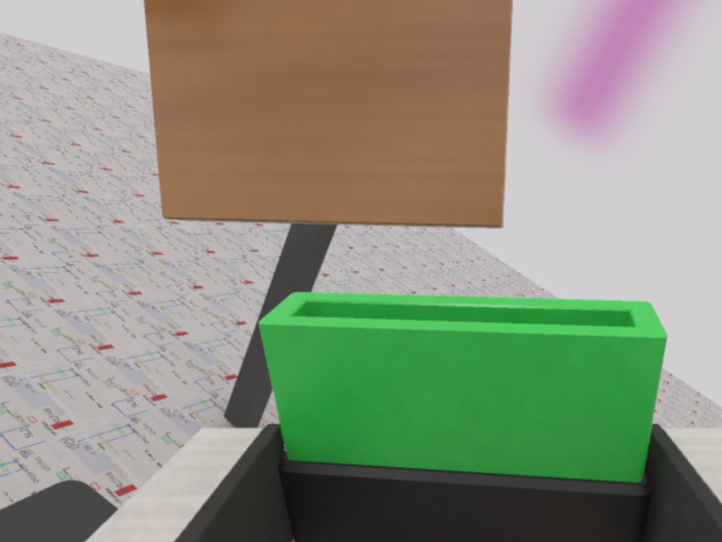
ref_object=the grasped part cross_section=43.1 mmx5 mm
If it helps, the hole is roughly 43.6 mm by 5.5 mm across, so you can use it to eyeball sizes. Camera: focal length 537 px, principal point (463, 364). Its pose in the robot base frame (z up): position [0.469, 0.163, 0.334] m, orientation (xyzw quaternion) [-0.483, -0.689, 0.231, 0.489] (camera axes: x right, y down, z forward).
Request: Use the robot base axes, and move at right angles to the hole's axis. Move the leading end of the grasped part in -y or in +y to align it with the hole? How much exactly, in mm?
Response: +y, 14.3 mm
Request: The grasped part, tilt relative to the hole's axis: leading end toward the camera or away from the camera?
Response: toward
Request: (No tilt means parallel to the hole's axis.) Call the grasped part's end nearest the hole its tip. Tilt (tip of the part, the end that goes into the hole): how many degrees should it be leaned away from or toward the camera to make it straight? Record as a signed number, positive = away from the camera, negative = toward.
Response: 15°
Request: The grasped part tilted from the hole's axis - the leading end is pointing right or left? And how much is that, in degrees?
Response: left, 5°
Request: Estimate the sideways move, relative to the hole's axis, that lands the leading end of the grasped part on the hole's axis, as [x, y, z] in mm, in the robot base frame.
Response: [3.5, 14.3, 7.4]
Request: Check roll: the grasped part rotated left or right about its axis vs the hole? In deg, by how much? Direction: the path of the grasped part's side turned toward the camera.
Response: right, 1°
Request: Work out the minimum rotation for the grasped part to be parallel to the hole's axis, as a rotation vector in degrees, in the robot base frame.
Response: [2, 14, 7]
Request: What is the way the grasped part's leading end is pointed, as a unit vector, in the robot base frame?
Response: [0.24, 0.42, -0.87]
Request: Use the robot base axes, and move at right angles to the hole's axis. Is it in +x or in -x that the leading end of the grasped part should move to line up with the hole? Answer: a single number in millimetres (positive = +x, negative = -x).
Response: 3.5
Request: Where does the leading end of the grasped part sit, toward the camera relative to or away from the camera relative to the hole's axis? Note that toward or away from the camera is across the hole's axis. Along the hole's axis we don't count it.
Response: away
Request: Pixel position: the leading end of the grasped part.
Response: (333, 223)
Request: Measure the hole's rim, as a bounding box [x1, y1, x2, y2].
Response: [289, 300, 636, 326]
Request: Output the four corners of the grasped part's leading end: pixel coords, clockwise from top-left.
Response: (162, 218), (501, 227), (503, 228), (186, 220)
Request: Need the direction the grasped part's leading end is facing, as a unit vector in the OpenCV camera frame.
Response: [-0.03, 0.98, 0.21]
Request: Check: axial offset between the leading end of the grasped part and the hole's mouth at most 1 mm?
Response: no
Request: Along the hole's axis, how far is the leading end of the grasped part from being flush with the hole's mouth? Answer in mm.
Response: 10.6 mm
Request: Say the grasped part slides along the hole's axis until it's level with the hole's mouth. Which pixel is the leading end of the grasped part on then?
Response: (343, 302)
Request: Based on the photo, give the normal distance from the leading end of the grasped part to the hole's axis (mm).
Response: 16.5 mm
